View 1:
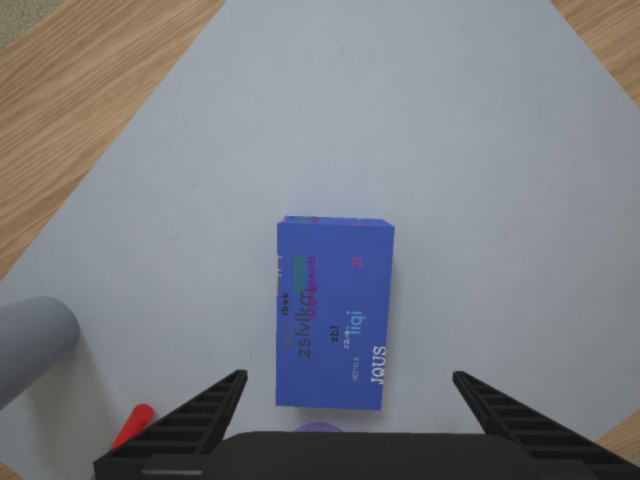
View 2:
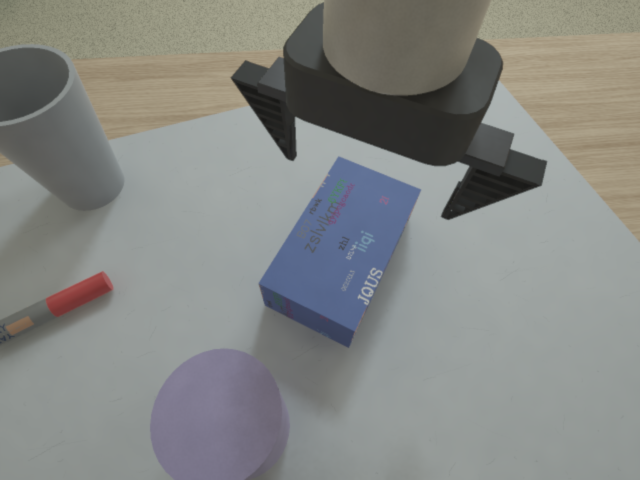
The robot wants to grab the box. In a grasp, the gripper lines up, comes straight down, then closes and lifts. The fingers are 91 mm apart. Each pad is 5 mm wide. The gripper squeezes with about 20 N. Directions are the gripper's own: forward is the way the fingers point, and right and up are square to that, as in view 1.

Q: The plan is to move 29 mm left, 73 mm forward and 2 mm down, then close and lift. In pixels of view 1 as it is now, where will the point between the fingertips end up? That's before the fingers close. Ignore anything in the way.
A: [298, 312]

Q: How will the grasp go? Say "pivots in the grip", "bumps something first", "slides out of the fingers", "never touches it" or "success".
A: bumps something first

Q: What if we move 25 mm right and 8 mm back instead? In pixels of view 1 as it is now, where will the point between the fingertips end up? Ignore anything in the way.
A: [410, 386]

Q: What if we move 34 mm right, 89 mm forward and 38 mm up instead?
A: [388, 250]

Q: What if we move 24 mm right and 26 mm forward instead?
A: [391, 345]

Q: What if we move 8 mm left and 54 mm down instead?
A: [330, 478]

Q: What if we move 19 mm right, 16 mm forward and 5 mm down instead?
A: [385, 364]

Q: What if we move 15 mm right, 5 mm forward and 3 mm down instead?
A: [381, 374]

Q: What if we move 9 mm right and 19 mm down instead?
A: [368, 413]

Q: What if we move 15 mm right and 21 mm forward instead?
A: [376, 350]
